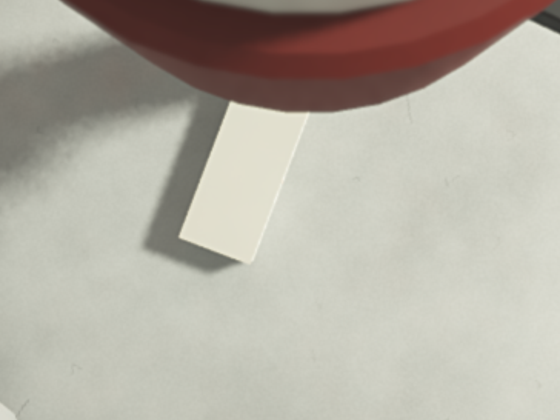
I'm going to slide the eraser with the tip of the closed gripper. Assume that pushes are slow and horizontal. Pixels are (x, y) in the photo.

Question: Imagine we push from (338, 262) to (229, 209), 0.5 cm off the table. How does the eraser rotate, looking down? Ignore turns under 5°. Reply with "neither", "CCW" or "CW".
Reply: CW
